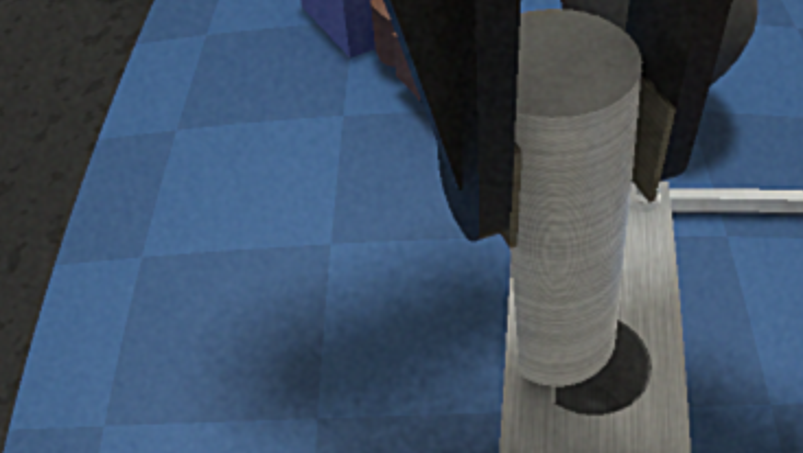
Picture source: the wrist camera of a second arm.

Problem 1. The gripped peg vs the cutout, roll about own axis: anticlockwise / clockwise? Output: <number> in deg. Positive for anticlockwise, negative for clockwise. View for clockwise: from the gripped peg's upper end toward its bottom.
-2

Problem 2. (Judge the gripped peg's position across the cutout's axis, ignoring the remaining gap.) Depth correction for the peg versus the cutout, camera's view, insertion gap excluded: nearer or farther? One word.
nearer

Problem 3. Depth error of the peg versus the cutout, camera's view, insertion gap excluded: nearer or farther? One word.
farther

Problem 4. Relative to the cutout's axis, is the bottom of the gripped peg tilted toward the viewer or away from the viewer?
Away

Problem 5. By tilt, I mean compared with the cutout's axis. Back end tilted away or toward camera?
toward

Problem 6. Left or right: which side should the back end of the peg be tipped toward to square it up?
Right

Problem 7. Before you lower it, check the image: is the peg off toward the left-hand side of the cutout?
Yes

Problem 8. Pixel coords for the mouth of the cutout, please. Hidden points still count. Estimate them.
(590,361)

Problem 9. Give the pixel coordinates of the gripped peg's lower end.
(556,334)

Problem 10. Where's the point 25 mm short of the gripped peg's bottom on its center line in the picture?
(556,240)

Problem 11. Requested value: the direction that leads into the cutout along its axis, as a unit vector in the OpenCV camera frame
[0.01, 0.49, 0.87]

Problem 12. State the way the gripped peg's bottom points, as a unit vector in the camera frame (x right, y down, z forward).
[0.09, 0.44, 0.89]

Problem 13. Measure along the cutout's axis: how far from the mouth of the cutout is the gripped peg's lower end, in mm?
2.3 mm

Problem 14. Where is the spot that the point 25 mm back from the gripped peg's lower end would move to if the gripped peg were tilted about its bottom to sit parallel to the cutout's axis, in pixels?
(569,232)

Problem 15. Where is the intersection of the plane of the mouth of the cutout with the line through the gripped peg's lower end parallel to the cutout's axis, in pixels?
(555,342)

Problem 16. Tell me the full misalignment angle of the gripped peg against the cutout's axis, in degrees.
6
